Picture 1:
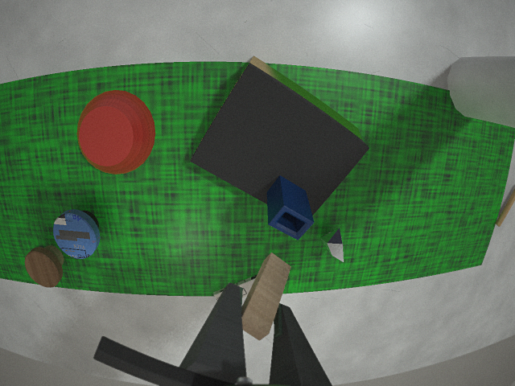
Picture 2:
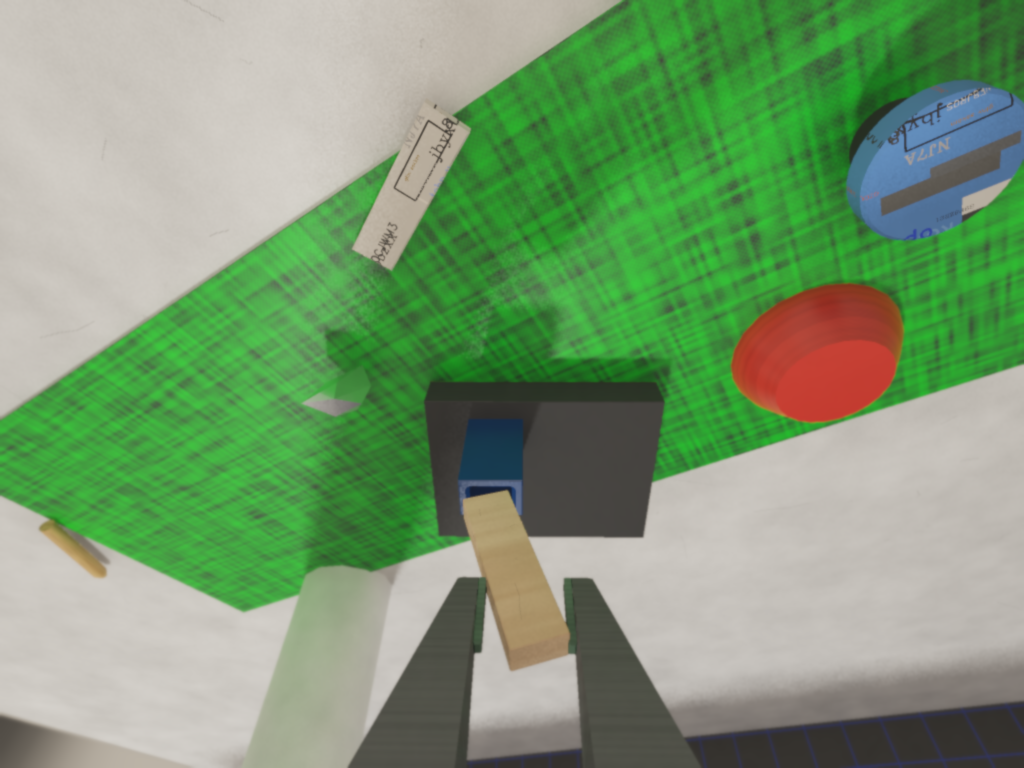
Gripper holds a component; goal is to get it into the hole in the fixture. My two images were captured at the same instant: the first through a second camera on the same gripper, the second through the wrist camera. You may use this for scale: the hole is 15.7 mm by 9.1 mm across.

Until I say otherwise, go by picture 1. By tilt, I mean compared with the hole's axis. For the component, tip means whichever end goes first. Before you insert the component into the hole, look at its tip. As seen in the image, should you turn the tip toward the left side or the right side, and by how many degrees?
The left side, 14 degrees
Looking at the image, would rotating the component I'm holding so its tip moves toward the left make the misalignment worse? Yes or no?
No
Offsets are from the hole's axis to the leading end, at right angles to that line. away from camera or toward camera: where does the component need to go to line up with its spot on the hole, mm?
toward camera, 12 mm
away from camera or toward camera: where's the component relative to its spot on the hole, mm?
away from camera, 12 mm
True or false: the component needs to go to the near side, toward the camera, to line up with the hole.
True
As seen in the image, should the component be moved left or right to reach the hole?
Right
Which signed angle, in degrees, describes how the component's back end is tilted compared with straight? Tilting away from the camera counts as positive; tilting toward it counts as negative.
-10°
